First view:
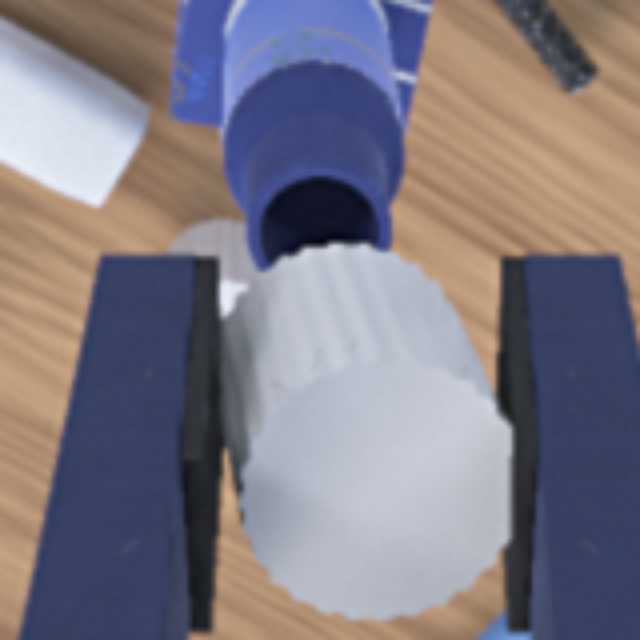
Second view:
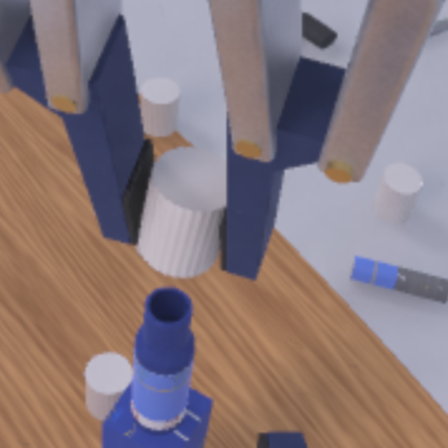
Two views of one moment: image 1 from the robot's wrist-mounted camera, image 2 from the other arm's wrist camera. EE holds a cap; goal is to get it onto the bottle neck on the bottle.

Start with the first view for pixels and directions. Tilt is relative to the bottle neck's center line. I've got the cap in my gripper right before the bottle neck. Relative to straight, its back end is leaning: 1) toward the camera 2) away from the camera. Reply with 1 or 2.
1
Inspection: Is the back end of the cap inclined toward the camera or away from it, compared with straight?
The back end is inclined 3° toward the camera.
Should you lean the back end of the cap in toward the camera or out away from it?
away
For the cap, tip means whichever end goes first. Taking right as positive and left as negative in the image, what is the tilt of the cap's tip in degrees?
-5°
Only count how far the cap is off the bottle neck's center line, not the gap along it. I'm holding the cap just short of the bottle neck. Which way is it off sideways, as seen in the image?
Right.
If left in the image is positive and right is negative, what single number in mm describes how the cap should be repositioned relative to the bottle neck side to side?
+0.8 mm
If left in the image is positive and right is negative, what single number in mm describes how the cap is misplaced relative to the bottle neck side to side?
-0.8 mm
